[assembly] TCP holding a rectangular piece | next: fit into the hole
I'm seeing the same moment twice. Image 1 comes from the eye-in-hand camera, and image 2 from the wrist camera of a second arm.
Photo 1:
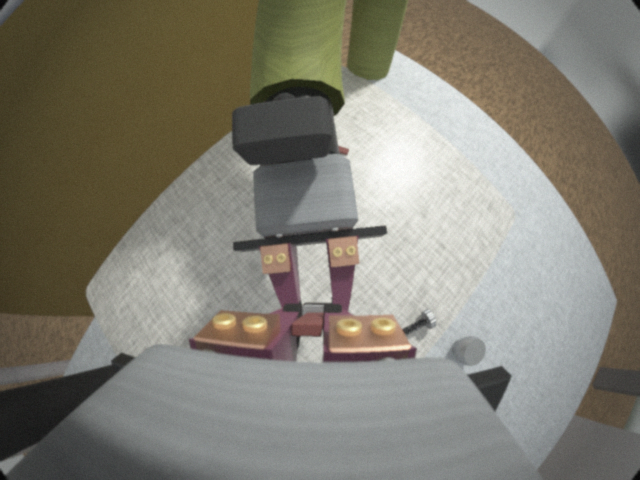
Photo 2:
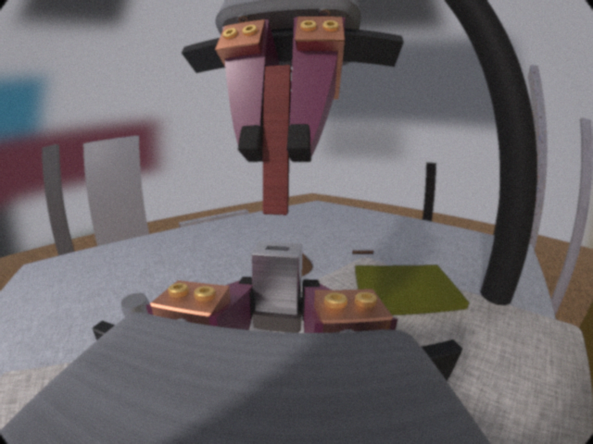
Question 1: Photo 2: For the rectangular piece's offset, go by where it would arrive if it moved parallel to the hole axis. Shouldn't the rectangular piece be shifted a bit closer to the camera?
No

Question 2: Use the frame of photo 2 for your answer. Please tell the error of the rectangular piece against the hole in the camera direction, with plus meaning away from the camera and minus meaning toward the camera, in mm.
-2 mm

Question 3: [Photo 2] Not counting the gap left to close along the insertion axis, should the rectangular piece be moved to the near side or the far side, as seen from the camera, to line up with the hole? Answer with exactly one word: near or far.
far
